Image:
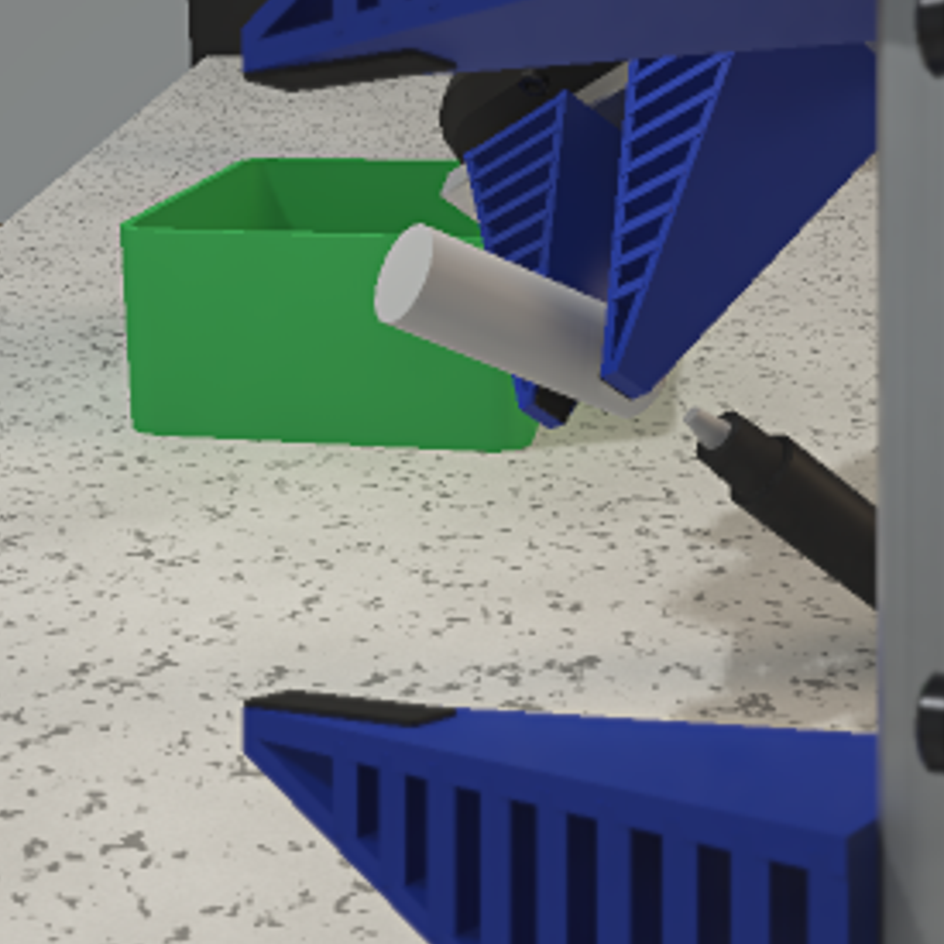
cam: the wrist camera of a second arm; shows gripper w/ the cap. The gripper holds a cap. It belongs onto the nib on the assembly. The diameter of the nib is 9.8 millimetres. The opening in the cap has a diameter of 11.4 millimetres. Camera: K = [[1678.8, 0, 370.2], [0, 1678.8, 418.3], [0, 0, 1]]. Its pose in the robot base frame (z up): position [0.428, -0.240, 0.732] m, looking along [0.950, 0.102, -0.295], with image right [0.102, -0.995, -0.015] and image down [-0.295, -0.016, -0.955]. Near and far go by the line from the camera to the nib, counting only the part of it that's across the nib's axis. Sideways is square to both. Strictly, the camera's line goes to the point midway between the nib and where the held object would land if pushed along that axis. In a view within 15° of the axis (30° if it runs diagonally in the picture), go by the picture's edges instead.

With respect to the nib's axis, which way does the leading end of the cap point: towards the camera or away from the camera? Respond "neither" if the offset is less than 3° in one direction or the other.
Away

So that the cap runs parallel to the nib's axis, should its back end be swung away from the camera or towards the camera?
Away

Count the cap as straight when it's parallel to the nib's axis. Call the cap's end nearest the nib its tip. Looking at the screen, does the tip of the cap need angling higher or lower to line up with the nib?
Lower

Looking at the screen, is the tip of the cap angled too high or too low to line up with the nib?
Too high

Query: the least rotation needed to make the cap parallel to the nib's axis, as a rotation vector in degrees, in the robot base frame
[11, 9, -7]

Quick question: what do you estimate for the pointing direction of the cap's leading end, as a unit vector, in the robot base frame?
[0.41, -0.80, -0.44]
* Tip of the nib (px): (690, 414)
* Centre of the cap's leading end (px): (640, 372)
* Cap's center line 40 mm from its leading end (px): (404, 273)
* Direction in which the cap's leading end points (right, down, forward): [0.84, 0.31, 0.44]
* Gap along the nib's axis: 11.3 mm
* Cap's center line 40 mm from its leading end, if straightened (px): (426, 205)
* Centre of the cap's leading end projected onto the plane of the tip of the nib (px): (696, 416)
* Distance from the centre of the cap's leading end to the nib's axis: 1.8 mm
